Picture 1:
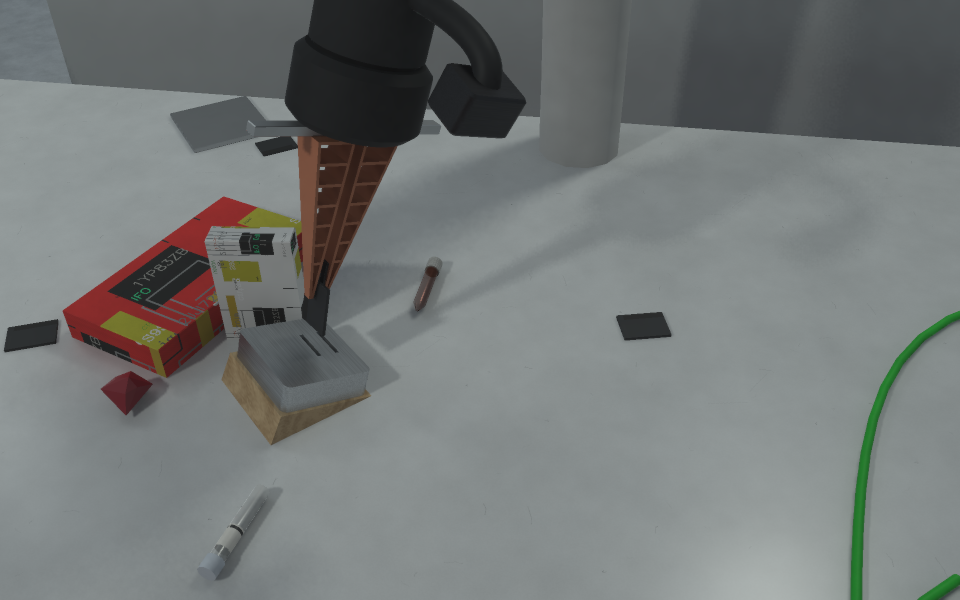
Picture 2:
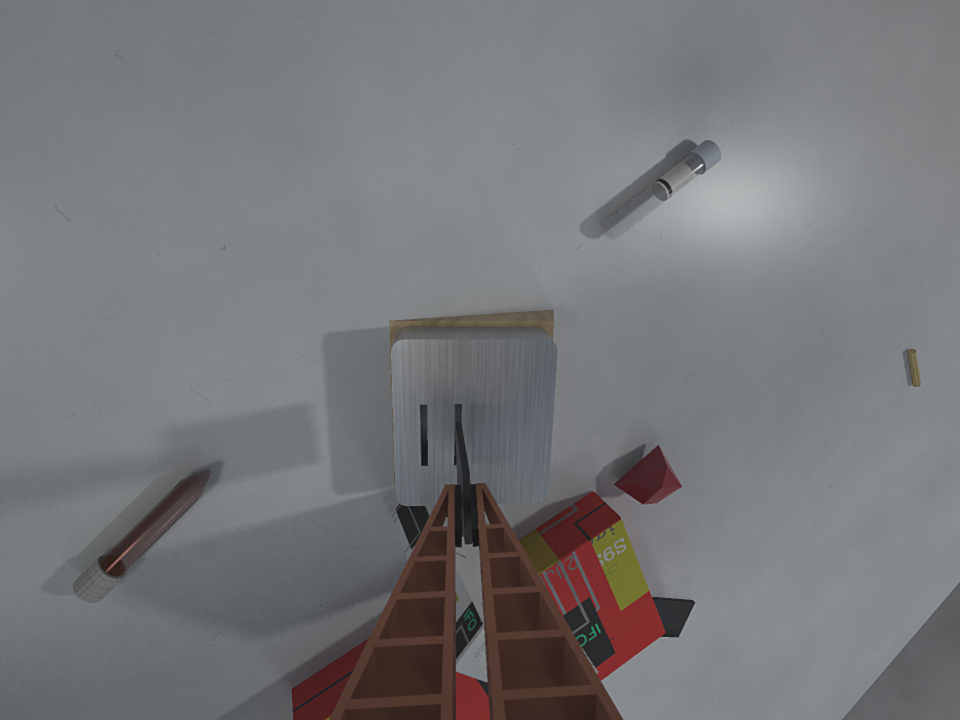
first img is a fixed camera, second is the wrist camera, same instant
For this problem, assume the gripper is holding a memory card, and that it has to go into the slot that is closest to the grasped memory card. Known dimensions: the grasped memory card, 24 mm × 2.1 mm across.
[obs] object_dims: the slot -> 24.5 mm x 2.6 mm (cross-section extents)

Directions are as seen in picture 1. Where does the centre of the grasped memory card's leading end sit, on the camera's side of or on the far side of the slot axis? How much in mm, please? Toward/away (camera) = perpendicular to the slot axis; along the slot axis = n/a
Far side, 0.1 mm
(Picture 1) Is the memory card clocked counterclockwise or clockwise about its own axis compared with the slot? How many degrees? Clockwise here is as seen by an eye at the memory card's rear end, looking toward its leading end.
Counterclockwise, 2°
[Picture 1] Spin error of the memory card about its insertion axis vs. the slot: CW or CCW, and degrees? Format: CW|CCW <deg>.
CCW 2
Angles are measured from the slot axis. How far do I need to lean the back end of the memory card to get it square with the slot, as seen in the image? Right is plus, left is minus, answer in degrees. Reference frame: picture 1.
3°
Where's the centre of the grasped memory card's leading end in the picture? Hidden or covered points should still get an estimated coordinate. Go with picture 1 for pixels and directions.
[313, 326]
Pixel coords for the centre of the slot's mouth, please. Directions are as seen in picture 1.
[310, 345]
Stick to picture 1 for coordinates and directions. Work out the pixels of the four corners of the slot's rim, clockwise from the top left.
[299, 335], [302, 334], [321, 355], [317, 356]
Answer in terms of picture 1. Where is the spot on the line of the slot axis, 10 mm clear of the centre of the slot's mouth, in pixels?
[312, 331]
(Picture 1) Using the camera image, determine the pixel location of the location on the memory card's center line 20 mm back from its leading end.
[316, 298]
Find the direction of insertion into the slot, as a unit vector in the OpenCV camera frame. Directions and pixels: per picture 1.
[-0.23, 0.86, 0.46]
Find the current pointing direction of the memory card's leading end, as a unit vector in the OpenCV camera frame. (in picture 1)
[-0.17, 0.87, 0.46]
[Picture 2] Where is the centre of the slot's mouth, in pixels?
[457, 435]
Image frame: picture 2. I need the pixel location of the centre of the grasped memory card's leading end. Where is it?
[459, 453]
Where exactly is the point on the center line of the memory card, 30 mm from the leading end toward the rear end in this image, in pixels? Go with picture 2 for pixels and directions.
[466, 505]
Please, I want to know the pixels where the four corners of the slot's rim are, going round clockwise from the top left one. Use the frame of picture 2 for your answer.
[454, 404], [461, 404], [461, 465], [454, 465]
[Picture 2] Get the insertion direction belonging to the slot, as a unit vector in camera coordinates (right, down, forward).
[-0.08, -0.30, 0.95]
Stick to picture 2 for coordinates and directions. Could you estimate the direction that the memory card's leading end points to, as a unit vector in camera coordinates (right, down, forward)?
[-0.12, -0.33, 0.94]
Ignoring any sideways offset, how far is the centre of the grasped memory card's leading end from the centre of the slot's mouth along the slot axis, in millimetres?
13.6 mm
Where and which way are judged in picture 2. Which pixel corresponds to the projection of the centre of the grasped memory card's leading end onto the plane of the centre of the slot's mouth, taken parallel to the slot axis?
[458, 435]
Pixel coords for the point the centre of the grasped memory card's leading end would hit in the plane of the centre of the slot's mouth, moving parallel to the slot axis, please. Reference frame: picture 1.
[310, 345]
